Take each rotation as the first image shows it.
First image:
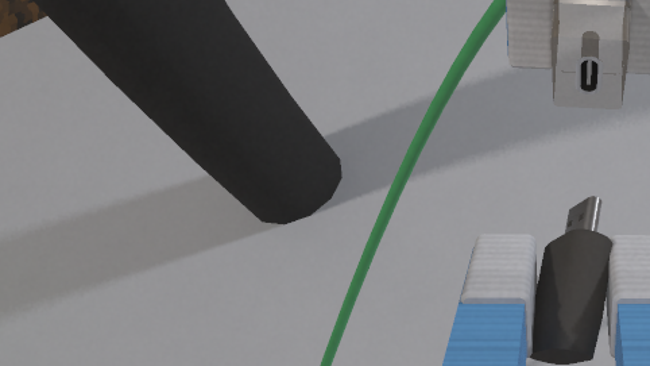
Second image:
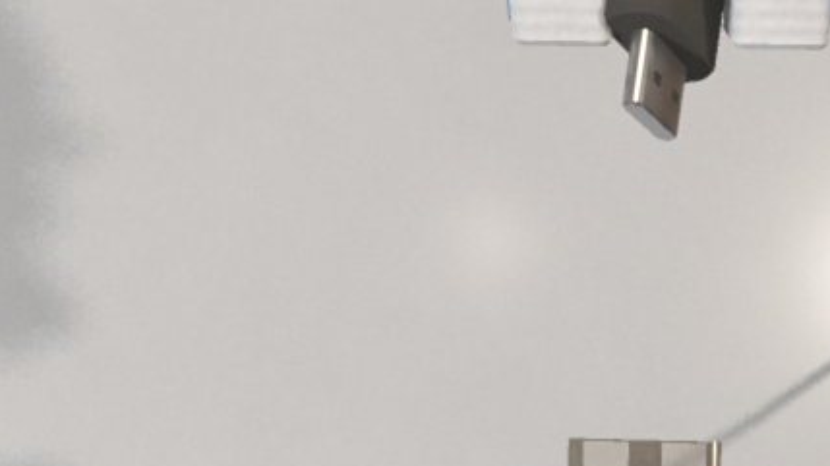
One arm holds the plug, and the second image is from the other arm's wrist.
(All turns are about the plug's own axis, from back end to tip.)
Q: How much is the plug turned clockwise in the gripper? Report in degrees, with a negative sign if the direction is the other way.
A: 29

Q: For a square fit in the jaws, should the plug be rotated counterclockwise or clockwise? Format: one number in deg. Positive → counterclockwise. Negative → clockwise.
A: 29
